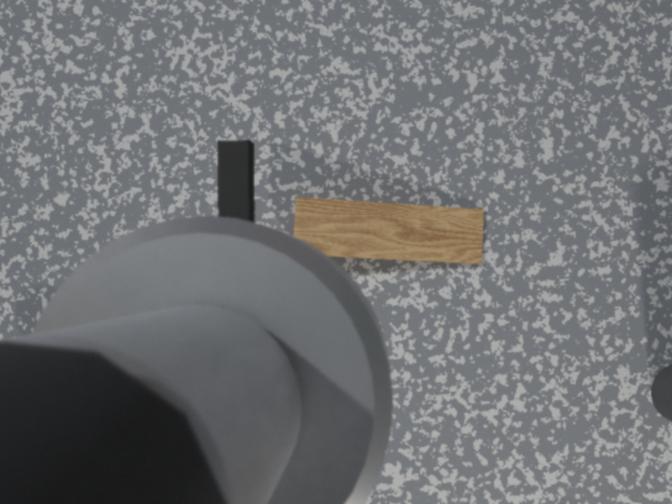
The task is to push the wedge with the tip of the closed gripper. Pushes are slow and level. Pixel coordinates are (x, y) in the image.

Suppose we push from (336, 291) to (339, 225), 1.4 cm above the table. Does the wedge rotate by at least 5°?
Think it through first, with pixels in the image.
In the image, it goes mostly up.
The center of mass is at (366, 230).
The push's line passes left of the center of mass.
Pushing up, left of the center of mass, turns it clockwise.
Answer: Yes
